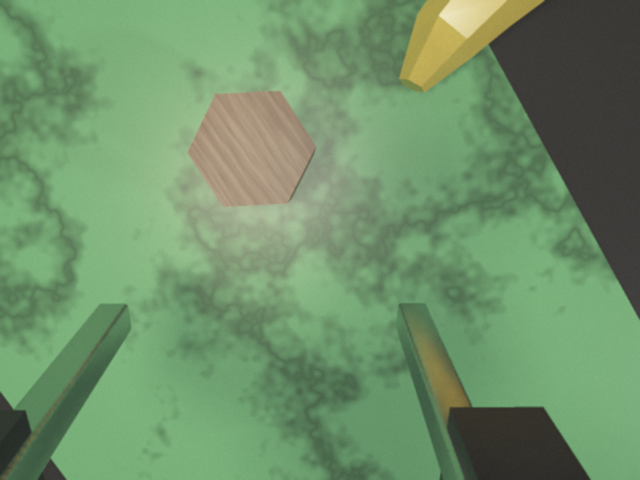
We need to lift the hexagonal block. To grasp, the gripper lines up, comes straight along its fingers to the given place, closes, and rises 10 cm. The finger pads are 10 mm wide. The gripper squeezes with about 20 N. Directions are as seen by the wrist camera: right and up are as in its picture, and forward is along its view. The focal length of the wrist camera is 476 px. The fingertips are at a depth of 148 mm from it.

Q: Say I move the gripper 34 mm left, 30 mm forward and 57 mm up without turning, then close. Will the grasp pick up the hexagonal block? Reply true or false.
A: false

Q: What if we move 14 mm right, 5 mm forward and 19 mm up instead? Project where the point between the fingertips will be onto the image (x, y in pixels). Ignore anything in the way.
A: [310, 253]

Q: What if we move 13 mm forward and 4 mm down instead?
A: [269, 319]

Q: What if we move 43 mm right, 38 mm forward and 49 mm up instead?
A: [386, 173]

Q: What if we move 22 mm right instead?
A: [334, 315]
